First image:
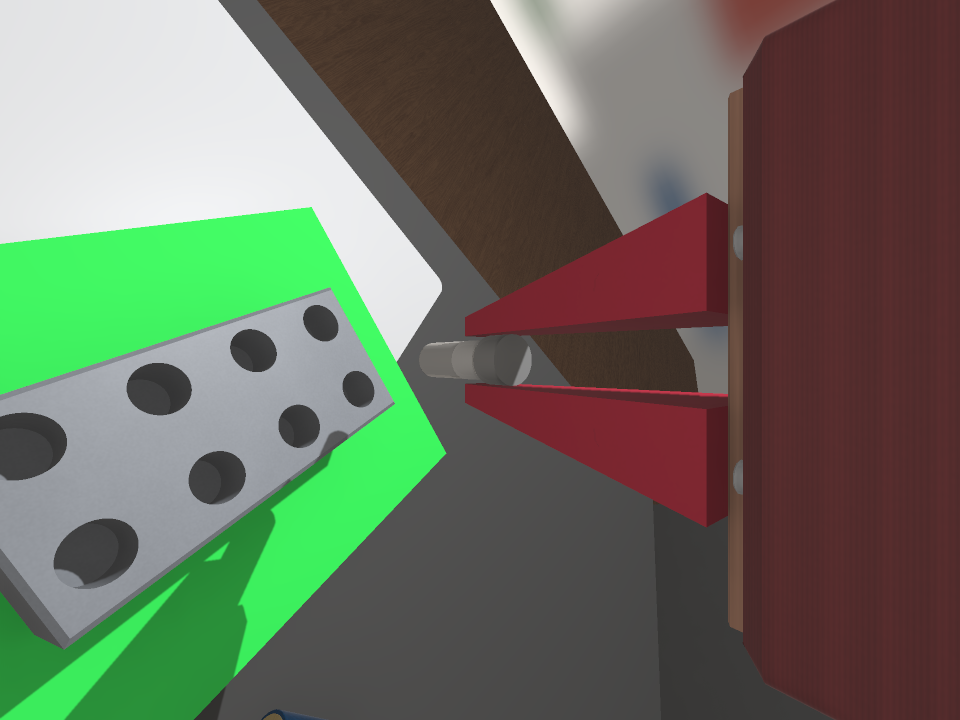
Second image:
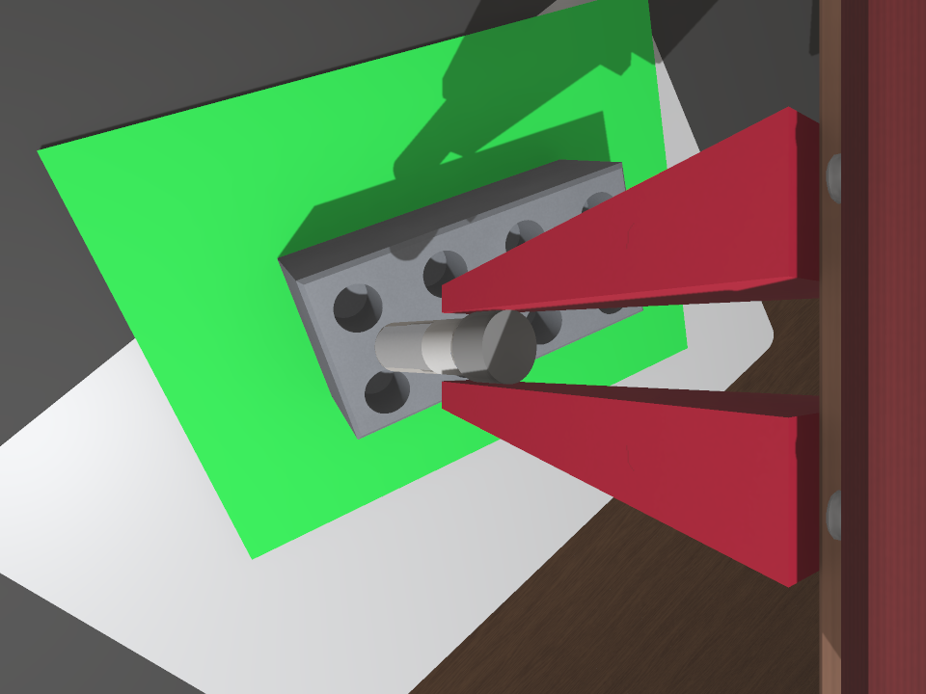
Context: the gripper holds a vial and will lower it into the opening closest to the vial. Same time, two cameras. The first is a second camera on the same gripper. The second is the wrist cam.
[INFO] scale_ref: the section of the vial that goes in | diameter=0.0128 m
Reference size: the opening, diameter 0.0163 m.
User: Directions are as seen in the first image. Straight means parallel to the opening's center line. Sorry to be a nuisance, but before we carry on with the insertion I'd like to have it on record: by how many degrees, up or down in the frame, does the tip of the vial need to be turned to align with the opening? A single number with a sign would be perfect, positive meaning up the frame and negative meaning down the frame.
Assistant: -12°
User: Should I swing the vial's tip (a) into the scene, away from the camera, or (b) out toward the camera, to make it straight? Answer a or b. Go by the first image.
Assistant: b
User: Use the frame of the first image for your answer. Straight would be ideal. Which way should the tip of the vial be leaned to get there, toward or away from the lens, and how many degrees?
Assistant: Toward the lens, 18°
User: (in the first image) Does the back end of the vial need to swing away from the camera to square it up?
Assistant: Yes
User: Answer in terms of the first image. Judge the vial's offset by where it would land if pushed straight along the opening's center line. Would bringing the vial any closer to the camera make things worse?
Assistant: No
